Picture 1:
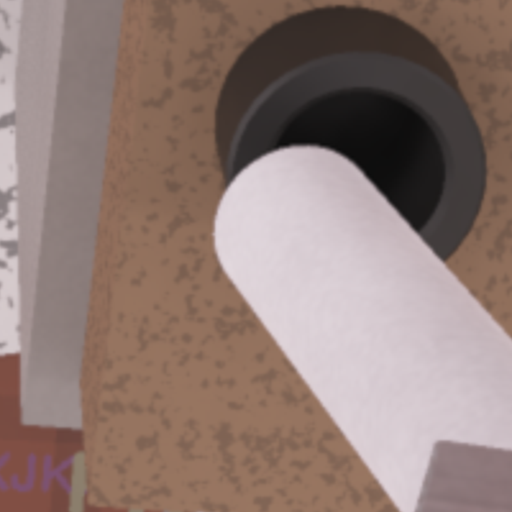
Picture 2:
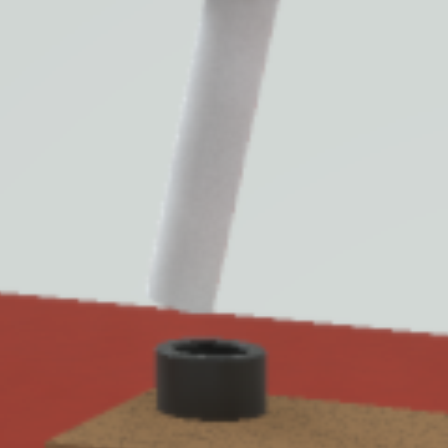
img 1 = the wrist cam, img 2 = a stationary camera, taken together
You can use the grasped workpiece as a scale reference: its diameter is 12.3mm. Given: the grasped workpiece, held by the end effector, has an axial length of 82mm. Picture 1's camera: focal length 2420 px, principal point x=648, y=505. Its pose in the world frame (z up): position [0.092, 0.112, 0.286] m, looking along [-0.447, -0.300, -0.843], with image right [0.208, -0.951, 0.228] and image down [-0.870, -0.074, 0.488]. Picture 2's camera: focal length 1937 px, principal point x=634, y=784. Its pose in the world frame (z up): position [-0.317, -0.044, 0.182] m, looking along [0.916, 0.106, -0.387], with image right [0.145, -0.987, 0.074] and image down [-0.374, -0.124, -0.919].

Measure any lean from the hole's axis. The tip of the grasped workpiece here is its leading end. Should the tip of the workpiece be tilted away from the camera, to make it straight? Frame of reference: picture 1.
Yes

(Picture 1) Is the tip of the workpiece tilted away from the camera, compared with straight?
No

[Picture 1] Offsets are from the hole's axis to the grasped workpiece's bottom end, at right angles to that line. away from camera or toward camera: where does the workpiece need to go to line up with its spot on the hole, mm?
away from camera, 1.3 mm

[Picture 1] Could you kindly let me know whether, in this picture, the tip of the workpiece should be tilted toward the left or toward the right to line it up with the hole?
The tip should be tilted toward the right.

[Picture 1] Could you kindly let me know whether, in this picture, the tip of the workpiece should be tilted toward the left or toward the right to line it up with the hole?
The tip should be tilted toward the right.

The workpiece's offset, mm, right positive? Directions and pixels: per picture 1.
-5.5 mm

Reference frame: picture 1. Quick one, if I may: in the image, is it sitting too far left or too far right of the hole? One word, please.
left
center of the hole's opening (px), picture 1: x=358, y=179
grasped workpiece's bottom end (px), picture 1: x=295, y=224
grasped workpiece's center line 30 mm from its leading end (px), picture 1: x=447, y=412
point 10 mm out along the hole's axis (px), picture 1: x=376, y=230
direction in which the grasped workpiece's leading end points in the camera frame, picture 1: [-0.43, -0.49, 0.76]
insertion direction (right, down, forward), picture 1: [-0.23, -0.49, 0.84]
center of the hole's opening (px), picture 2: x=211, y=348
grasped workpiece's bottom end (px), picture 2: x=179, y=302
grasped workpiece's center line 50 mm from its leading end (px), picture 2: x=237, y=18
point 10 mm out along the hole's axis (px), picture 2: x=210, y=292
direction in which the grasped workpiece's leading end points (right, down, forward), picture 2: [-0.29, 0.87, 0.39]
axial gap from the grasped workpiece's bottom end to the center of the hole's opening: 7.9 mm
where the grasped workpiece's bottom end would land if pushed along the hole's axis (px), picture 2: x=180, y=346
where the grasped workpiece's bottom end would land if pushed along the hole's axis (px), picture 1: x=284, y=184
